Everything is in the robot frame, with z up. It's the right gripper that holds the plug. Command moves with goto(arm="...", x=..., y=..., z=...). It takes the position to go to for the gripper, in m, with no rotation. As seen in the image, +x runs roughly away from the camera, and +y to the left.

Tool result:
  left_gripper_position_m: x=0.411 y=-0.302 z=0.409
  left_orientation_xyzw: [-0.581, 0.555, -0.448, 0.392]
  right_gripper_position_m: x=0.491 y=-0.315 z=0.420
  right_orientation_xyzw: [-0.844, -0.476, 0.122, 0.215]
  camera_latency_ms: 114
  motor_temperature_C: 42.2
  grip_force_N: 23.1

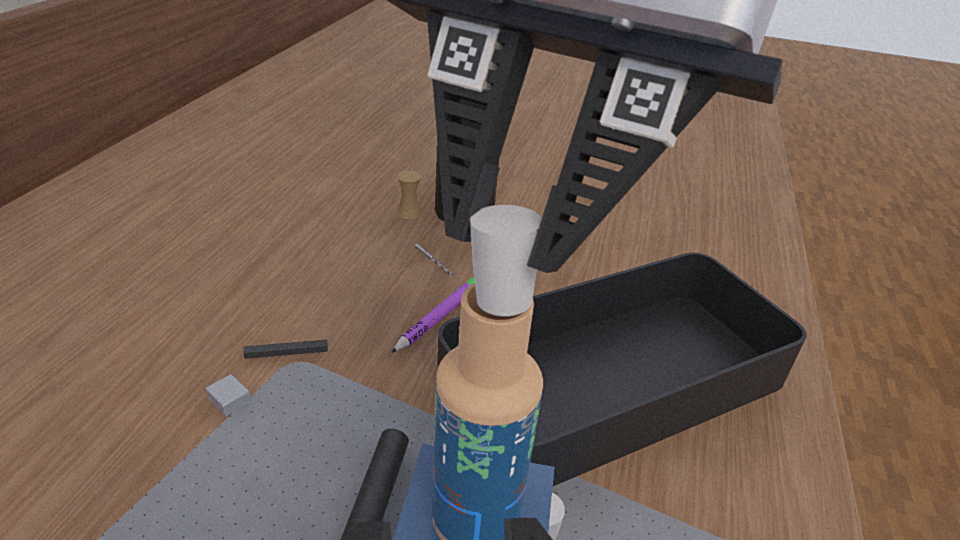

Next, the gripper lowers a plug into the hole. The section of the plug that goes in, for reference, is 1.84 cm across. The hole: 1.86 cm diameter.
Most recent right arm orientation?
[-0.844, -0.476, 0.122, 0.215]
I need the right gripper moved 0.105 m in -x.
goto(arm="right", x=0.386, y=-0.315, z=0.420)
